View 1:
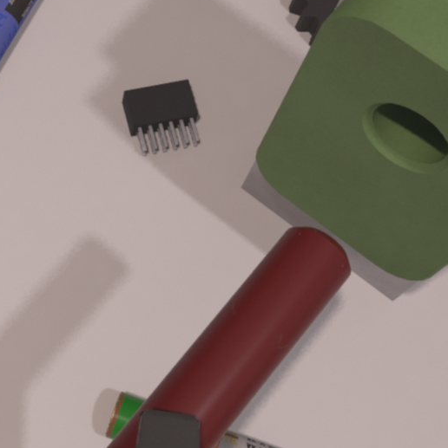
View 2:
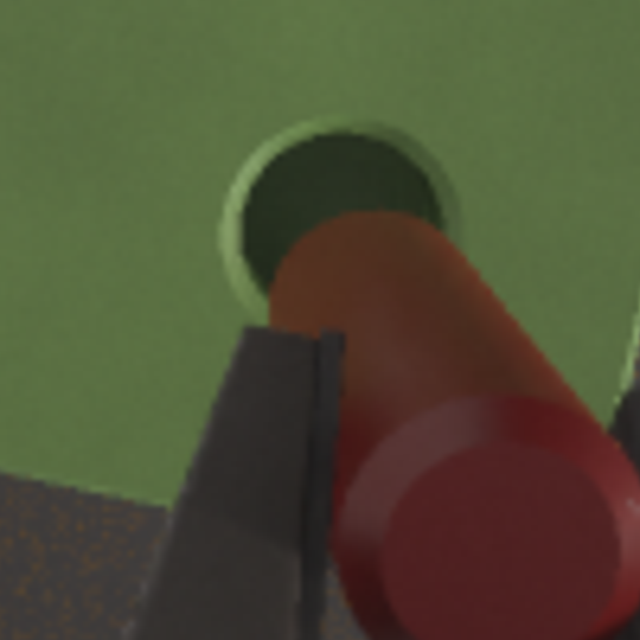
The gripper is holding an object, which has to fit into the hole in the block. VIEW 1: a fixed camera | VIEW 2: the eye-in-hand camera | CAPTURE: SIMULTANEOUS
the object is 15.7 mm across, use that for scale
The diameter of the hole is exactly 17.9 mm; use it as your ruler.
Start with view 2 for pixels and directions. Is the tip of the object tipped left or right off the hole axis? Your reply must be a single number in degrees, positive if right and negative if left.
-0.2
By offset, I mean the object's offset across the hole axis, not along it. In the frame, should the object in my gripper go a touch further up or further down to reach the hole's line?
up
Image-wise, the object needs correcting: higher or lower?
Higher
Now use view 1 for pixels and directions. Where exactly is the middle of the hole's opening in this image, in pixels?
(405, 138)
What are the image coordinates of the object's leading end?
(323, 246)
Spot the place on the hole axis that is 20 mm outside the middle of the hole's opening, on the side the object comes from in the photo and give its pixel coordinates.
(352, 203)
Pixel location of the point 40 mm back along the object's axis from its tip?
(206, 390)
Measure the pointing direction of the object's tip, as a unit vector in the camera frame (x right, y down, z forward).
[0.65, -0.71, 0.25]
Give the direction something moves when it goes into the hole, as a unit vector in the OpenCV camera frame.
[0.65, -0.72, 0.25]
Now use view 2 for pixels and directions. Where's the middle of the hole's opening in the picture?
(343, 236)
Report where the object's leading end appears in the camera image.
(372, 309)
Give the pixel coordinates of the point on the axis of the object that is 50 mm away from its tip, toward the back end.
(452, 463)
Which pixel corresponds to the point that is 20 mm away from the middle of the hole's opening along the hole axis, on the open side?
(362, 273)
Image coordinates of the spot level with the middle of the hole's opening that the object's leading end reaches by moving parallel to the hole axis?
(340, 245)
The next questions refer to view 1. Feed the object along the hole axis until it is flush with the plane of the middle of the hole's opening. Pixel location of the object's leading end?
(408, 141)
